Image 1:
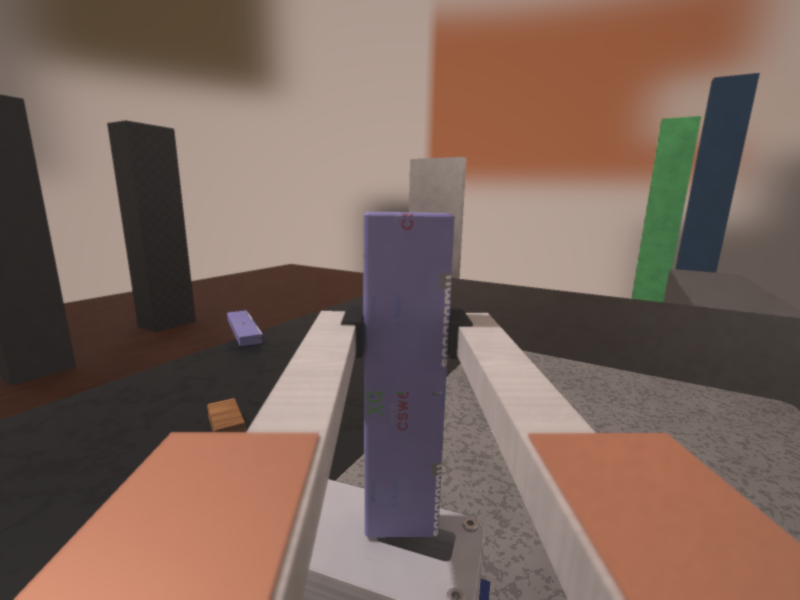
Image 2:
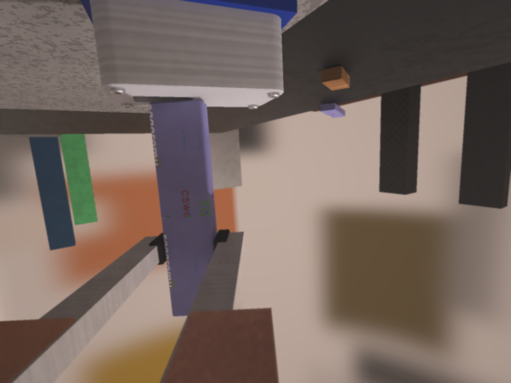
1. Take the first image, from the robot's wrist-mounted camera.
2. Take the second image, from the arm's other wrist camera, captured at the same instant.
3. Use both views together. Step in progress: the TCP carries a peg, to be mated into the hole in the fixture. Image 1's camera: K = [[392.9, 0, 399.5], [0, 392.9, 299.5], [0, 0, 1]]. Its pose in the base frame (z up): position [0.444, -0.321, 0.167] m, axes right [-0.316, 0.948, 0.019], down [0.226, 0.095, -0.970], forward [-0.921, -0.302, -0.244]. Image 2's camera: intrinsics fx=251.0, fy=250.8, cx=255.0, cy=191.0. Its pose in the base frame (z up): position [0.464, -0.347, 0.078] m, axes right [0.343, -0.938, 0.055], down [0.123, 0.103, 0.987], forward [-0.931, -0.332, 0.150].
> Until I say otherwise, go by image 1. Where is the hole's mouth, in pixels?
(416, 537)

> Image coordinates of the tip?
(401, 524)

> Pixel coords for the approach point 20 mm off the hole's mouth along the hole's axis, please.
(418, 489)

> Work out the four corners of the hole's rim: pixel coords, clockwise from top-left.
(387, 514), (457, 533), (450, 563), (375, 540)

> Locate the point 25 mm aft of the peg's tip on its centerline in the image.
(402, 465)

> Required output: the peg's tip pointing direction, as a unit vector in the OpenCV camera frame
[-0.02, 0.97, 0.24]

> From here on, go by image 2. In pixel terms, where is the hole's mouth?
(164, 99)

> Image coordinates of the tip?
(178, 103)

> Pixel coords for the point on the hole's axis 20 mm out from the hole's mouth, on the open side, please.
(168, 141)

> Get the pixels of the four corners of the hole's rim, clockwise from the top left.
(131, 95), (194, 97), (191, 102), (135, 102)

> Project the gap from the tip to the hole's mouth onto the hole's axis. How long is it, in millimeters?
1 mm

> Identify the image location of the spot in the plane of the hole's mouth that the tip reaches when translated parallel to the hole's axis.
(178, 100)

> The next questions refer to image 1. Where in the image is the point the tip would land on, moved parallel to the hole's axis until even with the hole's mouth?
(401, 527)

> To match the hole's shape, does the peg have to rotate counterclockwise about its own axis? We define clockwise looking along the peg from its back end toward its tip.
No

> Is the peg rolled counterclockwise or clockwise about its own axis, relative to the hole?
Counterclockwise

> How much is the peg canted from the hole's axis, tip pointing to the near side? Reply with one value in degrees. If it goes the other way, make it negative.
0

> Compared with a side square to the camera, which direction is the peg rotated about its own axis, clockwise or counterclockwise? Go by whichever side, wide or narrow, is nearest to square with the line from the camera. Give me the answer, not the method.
Counterclockwise

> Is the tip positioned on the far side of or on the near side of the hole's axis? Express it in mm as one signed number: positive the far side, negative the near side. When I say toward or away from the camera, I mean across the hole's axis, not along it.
4

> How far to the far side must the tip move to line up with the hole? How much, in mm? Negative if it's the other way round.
-4

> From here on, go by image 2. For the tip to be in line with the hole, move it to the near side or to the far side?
Near side

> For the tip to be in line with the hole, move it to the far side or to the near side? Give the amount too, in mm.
3 mm to the near side
